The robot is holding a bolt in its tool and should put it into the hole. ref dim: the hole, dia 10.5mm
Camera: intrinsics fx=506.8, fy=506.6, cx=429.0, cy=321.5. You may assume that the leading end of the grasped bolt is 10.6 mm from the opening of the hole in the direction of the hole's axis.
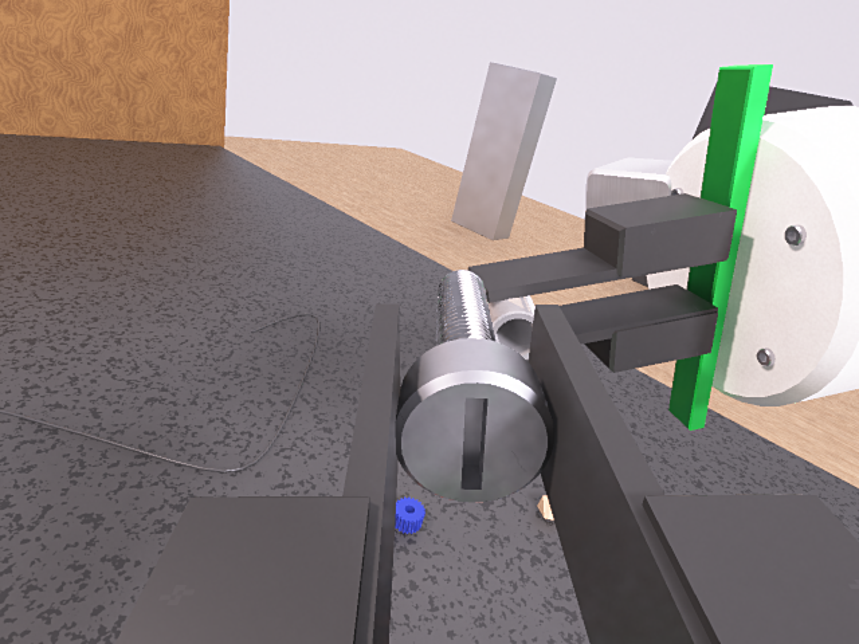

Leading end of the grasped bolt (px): x=461, y=291
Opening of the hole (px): x=516, y=337
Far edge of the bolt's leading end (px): x=466, y=311
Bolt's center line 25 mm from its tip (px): x=465, y=344
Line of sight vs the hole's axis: 29 deg
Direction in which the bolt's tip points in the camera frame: [0.03, -0.40, 0.91]
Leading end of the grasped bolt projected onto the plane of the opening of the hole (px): x=458, y=273
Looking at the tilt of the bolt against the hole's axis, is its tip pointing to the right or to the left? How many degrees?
1 deg right
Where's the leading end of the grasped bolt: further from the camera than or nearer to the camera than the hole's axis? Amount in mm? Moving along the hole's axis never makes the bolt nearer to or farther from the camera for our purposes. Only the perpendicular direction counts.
19.9 mm nearer
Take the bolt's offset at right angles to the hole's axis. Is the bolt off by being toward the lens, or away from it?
Toward the lens, 19.9 mm.
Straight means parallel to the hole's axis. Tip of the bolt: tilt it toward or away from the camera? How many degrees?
Toward, 2°
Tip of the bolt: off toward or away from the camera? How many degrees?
Away, 2°
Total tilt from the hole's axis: 3 deg
